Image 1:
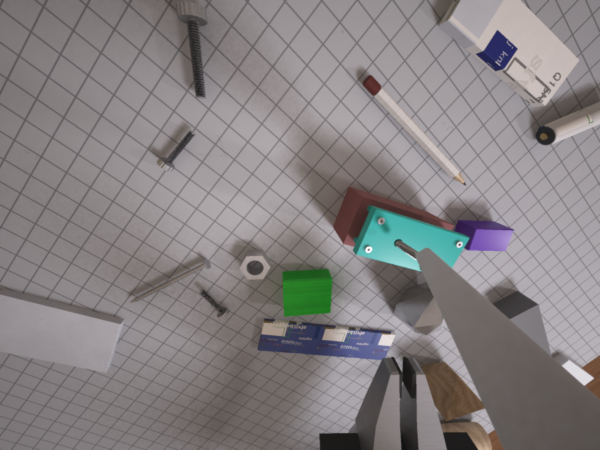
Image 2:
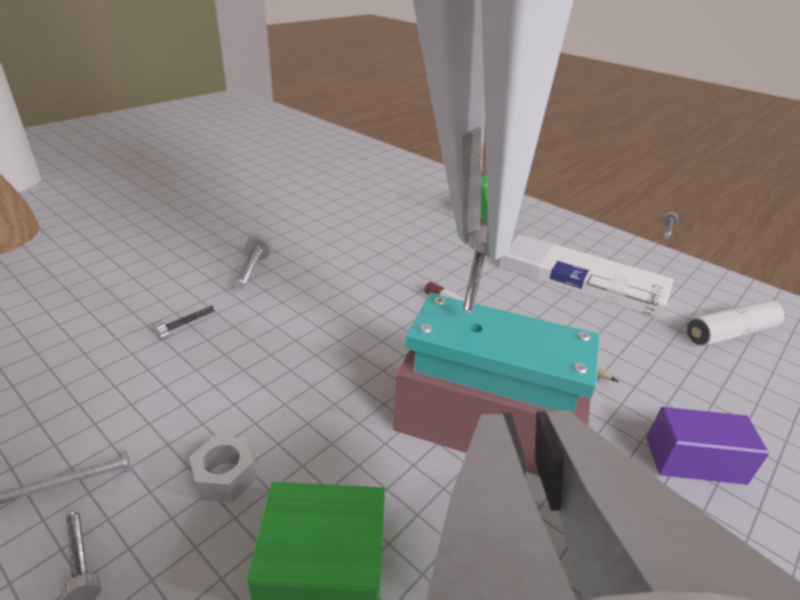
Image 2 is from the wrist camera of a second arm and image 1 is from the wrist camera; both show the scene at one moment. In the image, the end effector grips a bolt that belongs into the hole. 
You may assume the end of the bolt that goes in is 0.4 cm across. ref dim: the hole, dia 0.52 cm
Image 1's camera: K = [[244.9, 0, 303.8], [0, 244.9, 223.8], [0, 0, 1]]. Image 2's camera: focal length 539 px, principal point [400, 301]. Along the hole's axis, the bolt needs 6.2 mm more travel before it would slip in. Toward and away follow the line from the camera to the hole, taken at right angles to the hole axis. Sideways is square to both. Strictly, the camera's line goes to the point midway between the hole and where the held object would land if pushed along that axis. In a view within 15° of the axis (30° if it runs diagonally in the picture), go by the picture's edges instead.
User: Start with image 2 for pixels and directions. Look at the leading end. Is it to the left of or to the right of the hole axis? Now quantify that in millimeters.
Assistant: 3.7 mm left
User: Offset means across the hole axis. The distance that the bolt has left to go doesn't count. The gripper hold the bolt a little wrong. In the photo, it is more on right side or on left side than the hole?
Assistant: Left side
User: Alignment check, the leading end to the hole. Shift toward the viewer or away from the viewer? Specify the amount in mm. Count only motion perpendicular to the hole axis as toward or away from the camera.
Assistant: 2.1 mm toward
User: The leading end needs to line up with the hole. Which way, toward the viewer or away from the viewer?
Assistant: toward
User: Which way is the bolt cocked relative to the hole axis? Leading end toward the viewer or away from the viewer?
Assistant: toward
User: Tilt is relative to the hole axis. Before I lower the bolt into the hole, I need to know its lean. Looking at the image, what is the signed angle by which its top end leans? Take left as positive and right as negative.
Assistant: -3°
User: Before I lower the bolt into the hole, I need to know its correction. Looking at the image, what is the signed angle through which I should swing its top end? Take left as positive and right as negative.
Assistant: 3°
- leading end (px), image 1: [398, 243]
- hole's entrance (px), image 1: [398, 243]
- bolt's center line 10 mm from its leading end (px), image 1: [409, 250]
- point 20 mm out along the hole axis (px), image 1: [417, 260]
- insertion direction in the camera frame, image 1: [-0.12, -0.35, 0.93]
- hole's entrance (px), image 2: [475, 328]
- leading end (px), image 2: [467, 308]
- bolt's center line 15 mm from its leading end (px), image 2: [476, 271]
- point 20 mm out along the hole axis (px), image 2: [483, 280]
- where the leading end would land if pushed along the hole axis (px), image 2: [465, 322]
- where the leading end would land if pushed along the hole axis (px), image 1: [393, 239]
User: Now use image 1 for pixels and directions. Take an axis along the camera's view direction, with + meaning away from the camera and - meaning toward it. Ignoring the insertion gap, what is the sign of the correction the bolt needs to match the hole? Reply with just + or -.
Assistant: +
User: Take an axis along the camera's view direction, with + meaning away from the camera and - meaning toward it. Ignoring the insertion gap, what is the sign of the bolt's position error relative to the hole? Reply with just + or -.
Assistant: -
